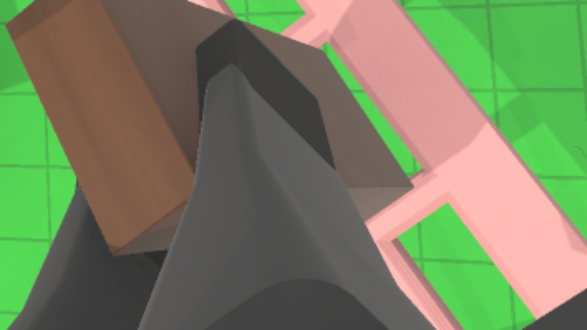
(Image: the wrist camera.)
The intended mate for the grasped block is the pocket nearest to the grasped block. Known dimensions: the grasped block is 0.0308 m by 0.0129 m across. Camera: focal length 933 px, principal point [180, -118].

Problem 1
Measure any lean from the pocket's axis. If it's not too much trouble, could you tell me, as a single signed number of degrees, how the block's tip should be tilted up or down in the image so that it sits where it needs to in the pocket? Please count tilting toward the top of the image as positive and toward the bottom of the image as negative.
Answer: +12°
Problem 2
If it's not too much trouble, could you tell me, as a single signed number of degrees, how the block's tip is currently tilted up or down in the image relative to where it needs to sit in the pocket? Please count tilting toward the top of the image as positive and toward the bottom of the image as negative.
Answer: -12°
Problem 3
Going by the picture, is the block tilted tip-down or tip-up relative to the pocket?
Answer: tip-down
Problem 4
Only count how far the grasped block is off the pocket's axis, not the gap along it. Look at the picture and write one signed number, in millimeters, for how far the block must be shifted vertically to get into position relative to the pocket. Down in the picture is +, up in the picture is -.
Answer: +0.8 mm
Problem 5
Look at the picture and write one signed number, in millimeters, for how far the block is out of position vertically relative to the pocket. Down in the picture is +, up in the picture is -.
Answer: -0.8 mm
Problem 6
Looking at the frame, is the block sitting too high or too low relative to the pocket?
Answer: Too high
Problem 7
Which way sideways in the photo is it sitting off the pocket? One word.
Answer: right
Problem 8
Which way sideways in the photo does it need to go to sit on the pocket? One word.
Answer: left
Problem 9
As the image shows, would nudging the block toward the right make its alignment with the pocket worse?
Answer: Yes
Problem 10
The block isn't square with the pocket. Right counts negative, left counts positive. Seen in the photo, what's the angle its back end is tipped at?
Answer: 8°
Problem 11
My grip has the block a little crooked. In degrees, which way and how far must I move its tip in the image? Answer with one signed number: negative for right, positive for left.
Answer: 8°
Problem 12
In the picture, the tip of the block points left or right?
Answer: right
